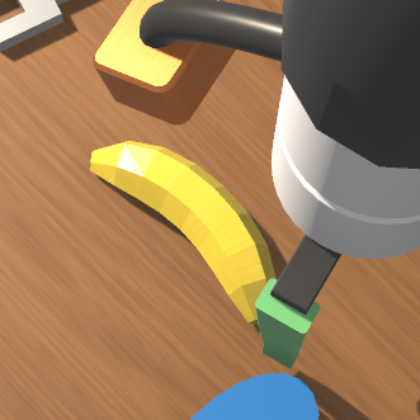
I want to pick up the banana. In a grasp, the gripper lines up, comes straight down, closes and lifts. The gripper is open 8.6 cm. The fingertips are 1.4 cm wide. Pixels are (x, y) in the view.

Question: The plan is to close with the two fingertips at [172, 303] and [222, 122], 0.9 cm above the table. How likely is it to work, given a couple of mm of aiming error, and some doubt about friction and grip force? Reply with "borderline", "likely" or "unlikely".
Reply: likely
